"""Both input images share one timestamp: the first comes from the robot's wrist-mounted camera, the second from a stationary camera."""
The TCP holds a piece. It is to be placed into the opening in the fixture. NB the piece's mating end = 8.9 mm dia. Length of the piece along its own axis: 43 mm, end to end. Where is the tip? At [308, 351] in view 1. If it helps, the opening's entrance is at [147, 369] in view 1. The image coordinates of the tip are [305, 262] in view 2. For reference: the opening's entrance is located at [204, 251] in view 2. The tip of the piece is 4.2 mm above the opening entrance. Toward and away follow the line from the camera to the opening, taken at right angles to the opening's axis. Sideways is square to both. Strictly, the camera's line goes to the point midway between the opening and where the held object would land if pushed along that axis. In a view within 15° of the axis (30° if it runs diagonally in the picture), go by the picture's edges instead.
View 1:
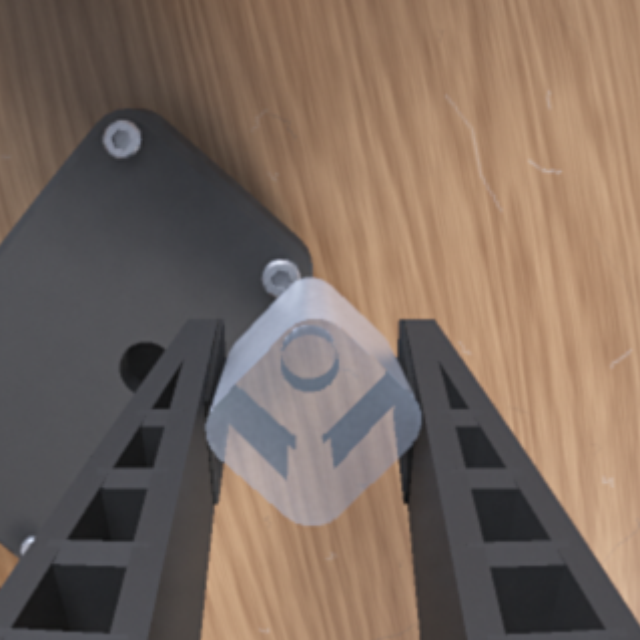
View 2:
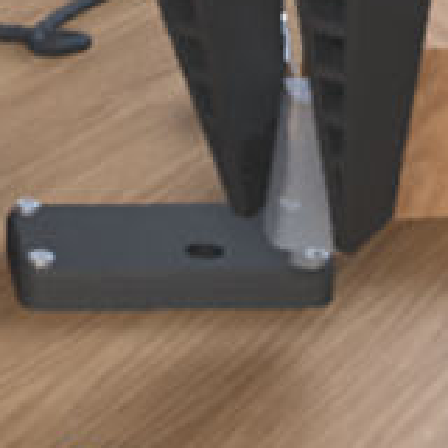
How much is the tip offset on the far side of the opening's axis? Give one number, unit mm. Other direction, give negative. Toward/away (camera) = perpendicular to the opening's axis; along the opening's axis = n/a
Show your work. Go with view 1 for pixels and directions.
View 1: tip at [308, 351], opening at [147, 369]
View 2: tip at [305, 262], opening at [204, 251]
Let g be the gap along the axis, d the offset away from view 1's camera, and s the offset to the right in view 1
s ≈ 24.1 mm
In view 1 it looks -16.3 mm out along the axis: 0.34 g + 0.91 d - 0.22 s = -16.3
In view 2 it looks -1.0 mm out along the axis: 0.92 g - 0.21 d - 0.32 s = -1.0
Solving: g = 4.2 mm, d = -13.6 mm
=> -13.6
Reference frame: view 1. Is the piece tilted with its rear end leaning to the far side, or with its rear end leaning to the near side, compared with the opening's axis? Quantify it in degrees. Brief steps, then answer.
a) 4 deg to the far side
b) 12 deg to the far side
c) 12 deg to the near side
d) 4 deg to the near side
Tip at [308, 351]
30 mm back along its center line: [311, 398]
If it were straight, that would be at [305, 413]
The difference has a component of 16.5 px to the near side
At about 7.36 px/mm, that's 16.5 / 7.36 = 2.2 mm
Its rear end leans asin(2.2 / 30) = 4° that way, so its tip points to the far side
=> d
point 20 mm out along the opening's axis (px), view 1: [122, 408]
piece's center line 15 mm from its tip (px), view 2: [314, 203]
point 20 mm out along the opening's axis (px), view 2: [210, 175]
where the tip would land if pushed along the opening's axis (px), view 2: [303, 278]
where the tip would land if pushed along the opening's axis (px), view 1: [309, 344]
